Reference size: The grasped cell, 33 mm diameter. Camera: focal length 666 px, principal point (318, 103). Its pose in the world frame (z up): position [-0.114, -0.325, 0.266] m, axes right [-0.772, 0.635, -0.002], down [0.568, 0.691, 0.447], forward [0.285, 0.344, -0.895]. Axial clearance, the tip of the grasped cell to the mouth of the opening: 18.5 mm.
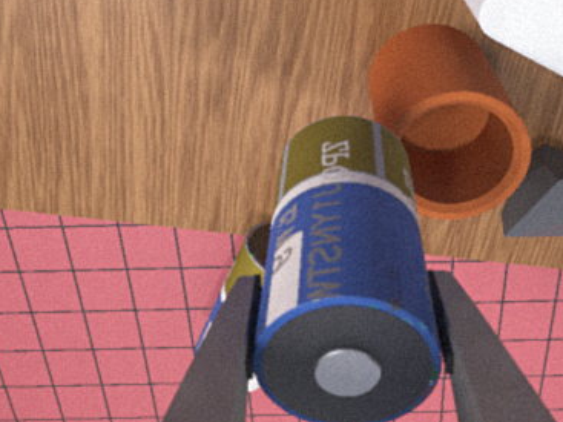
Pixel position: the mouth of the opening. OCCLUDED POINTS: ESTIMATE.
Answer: (456, 159)

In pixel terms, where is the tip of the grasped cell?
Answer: (344, 171)

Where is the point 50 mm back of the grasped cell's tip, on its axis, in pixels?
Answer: (346, 320)

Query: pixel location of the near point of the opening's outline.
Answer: (447, 108)

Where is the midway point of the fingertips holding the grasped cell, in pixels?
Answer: (344, 279)

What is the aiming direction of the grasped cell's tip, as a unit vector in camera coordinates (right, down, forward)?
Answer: [0.03, -0.47, 0.88]

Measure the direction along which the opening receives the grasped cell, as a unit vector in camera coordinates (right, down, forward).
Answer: [0.00, -0.45, 0.89]

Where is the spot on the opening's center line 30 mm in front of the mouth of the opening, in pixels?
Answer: (478, 223)

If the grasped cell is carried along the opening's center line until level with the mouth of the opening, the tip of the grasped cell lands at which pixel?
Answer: (342, 135)

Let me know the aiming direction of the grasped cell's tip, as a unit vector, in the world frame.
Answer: [-0.04, -0.01, -1.00]

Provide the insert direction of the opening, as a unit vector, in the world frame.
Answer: [0.00, 0.00, -1.00]

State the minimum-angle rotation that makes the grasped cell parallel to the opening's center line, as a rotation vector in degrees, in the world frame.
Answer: [0, -2, 0]

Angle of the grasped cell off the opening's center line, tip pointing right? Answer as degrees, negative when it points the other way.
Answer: 2

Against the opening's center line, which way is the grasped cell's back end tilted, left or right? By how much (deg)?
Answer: Left, 2°

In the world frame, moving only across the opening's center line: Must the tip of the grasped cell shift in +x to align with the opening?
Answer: No

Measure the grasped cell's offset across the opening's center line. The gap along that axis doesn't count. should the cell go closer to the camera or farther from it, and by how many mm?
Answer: farther from the camera, 15.1 mm

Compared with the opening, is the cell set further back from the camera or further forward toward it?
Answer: Further forward

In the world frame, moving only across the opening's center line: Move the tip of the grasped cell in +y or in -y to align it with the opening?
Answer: +y

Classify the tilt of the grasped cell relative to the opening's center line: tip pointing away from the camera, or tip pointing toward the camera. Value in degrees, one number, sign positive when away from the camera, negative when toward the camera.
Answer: -1

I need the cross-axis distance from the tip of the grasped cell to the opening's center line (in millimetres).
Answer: 33.5 mm
